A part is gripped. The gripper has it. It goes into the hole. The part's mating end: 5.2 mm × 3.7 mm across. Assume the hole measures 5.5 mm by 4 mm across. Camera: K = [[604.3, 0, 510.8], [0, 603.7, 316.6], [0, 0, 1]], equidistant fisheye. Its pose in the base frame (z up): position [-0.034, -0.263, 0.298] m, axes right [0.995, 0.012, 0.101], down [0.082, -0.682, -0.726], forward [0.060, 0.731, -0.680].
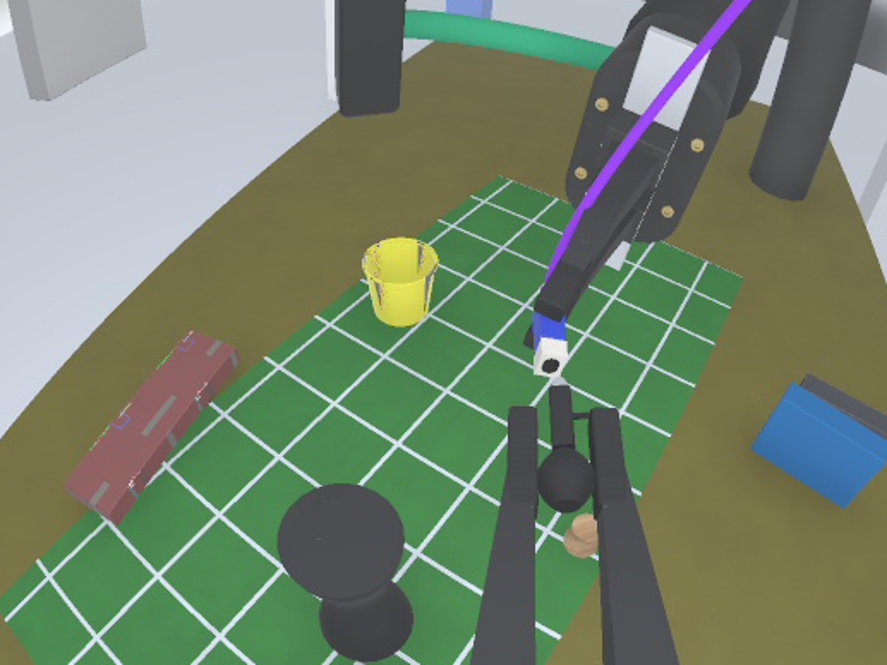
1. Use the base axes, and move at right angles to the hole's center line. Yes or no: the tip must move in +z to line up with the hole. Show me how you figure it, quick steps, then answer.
Move right ≈ -2.0 mm, along [0.98, 0.00, 0.18]
Move away from the camera ≈ 7.4 mm, along [0.18, 0.02, -0.98]
z: -2.0 × 0.18 + 7.4 × -0.98 = -7.6 mm
=> No
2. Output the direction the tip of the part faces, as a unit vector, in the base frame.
[-0.01, 1.00, 0.02]
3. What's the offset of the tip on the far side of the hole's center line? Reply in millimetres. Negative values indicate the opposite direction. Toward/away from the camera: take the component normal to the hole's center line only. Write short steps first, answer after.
Tip at (559, 380), hole at (550, 366)
Gap along the axis ≈ 11.3 mm
Pushed straight in, it lands at (557, 346)
Its miss has a component of 19.5 px toward the camera
Scale that way ≈ 2.62 px/mm
Offset = 19.5 / 2.62 = 7.4 mm
=> -7.4
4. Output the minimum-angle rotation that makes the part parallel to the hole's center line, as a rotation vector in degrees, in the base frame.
[0, 0, -1]
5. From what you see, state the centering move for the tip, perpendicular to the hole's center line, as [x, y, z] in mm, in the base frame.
[-0.7, 0.2, -7.7]
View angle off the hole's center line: 49°
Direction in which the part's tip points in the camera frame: [0.00, -0.70, 0.72]
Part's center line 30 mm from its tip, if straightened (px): (564, 490)
